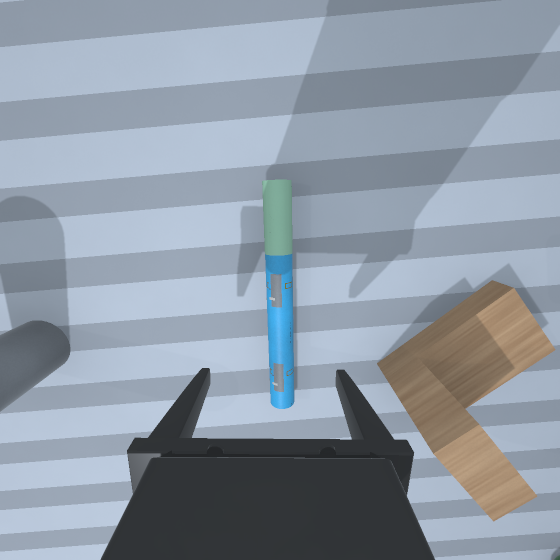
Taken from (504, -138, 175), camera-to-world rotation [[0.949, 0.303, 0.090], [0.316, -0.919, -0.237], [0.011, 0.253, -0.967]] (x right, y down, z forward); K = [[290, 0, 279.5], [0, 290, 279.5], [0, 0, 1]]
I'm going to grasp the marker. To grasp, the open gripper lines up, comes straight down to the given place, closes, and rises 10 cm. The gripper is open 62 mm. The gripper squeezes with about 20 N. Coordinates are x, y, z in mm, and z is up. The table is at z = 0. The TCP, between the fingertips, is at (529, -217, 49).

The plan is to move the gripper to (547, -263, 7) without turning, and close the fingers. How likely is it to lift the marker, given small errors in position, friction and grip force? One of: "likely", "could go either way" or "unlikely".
could go either way

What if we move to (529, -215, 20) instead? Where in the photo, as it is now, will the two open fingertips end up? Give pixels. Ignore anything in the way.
(221, 345) and (327, 346)

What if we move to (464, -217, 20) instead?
(110, 315) and (220, 316)
